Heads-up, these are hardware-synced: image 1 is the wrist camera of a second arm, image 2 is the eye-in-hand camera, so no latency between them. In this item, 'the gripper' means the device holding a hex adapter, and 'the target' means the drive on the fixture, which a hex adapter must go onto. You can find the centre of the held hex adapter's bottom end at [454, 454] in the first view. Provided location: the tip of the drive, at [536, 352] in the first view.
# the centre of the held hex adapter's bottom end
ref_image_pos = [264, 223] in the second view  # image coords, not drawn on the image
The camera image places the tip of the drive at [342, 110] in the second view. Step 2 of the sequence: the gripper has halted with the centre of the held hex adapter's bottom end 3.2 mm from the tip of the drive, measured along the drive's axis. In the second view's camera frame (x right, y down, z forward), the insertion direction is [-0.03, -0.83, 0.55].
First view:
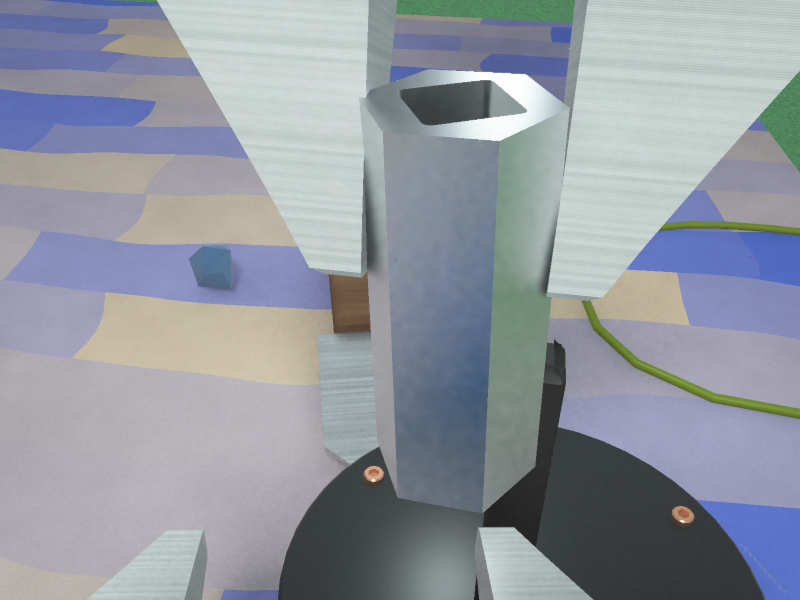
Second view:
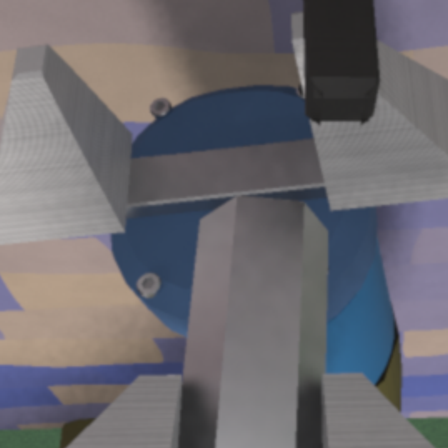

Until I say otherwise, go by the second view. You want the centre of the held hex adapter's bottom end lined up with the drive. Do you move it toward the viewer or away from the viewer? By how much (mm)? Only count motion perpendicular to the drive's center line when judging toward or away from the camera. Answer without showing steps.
toward, 27 mm

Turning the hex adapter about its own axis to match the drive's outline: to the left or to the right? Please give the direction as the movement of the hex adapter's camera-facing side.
right

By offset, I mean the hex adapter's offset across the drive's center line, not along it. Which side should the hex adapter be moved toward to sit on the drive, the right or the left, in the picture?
right

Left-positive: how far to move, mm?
-11 mm

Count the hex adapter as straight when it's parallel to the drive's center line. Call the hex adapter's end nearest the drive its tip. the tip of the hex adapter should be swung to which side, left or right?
left
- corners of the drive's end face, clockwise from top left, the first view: [511, 334], [561, 339], [562, 371], [509, 365]
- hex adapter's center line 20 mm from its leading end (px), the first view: [456, 324]
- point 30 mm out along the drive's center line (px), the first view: [563, 173]
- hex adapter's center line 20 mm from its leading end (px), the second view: [256, 349]
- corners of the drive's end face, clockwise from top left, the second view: [314, 93], [374, 93], [368, 126], [311, 125]
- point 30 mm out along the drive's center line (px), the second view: [353, 328]
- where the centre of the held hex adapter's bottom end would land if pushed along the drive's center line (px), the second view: [265, 205]
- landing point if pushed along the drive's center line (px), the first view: [452, 472]
